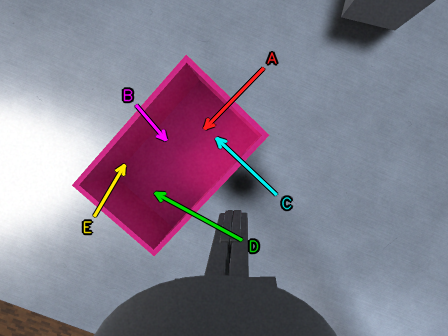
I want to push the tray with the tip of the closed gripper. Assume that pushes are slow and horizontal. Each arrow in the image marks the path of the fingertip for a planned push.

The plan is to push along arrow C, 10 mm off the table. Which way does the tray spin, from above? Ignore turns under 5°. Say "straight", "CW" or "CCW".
CCW
